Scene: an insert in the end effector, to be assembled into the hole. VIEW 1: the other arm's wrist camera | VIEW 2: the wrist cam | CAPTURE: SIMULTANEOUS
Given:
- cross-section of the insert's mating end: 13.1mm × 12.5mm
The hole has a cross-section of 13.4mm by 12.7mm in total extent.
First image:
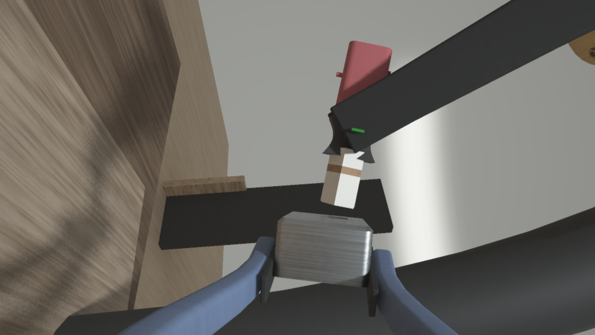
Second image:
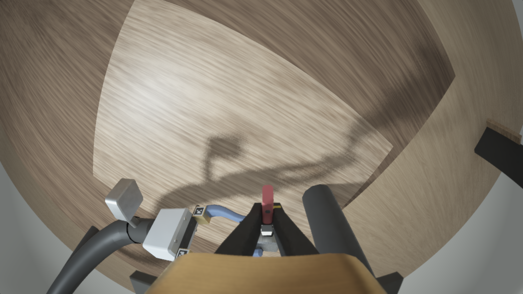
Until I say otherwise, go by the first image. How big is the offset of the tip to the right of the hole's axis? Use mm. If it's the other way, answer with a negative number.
1.4
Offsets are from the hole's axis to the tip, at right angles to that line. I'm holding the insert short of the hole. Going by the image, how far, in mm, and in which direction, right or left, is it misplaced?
1.4 mm, right
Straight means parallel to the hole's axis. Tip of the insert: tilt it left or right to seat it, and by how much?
Right by 6.4°
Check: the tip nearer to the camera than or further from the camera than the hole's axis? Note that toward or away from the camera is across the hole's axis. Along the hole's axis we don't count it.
nearer
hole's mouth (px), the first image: [333, 217]
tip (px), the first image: [337, 205]
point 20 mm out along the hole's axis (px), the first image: [337, 165]
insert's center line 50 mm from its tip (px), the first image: [364, 77]
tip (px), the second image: [266, 230]
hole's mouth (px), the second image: [268, 231]
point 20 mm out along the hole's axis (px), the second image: [269, 220]
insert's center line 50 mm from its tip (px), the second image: [267, 203]
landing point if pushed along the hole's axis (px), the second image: [266, 232]
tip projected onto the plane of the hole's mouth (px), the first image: [336, 218]
